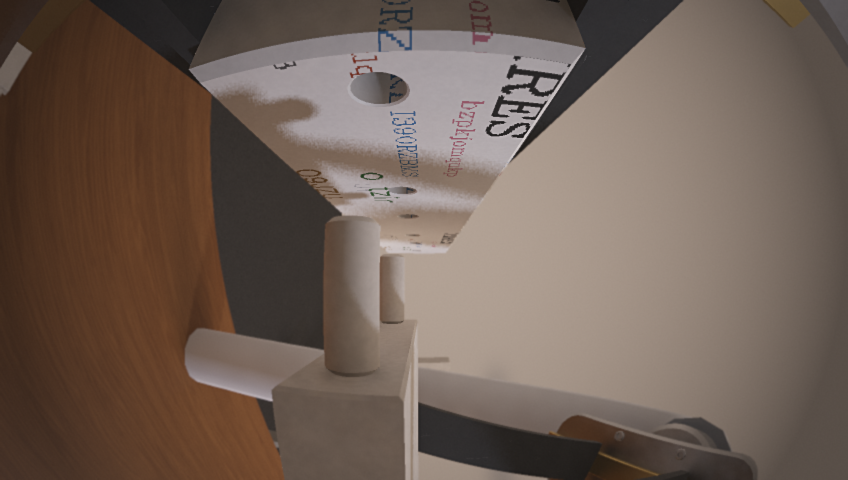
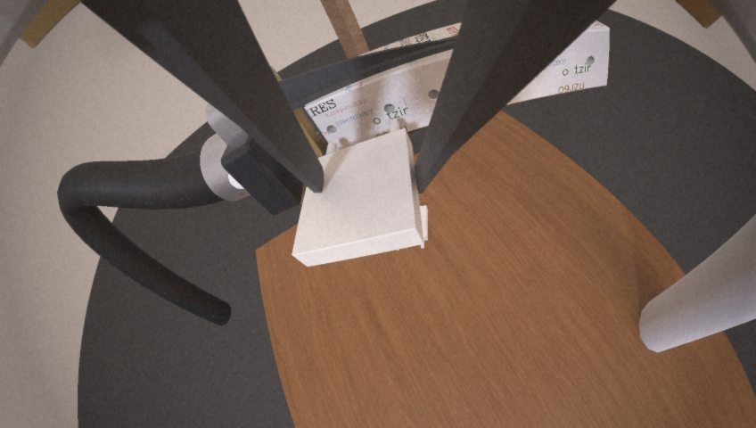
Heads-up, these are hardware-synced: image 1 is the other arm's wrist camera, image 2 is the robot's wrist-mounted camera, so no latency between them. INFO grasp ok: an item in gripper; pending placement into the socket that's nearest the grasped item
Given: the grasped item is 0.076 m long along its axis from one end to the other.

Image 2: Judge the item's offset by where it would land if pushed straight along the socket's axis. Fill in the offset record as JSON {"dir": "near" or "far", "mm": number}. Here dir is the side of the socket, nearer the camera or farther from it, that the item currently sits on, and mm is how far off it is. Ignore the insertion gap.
{"dir": "far", "mm": 1.1}
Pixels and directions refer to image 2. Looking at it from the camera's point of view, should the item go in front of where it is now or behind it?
front
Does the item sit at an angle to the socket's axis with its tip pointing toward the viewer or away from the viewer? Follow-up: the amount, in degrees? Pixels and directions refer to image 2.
0.0°
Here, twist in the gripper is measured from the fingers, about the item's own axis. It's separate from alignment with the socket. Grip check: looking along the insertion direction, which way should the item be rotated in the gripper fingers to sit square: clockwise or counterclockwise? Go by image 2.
Clockwise
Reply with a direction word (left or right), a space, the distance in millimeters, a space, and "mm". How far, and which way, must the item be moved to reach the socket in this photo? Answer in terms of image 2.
left 2.4 mm
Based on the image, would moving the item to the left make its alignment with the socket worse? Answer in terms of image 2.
No
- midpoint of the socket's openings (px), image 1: (394, 157)
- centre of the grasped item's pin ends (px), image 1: (380, 244)
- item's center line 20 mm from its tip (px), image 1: (380, 364)
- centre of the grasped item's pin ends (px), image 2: (362, 134)
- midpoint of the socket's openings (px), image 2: (359, 119)
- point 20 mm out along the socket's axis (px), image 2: (357, 138)
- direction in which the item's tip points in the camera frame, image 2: [0.01, -0.79, 0.61]
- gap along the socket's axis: 14.4 mm
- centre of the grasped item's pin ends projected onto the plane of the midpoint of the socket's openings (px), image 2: (363, 120)
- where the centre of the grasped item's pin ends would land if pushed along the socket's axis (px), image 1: (382, 161)
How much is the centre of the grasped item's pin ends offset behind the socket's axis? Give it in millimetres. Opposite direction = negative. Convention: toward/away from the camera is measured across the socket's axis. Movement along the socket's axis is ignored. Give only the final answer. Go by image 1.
1.8
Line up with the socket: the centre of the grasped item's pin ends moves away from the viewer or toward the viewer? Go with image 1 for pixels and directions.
toward
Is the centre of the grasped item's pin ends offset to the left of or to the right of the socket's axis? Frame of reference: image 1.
left
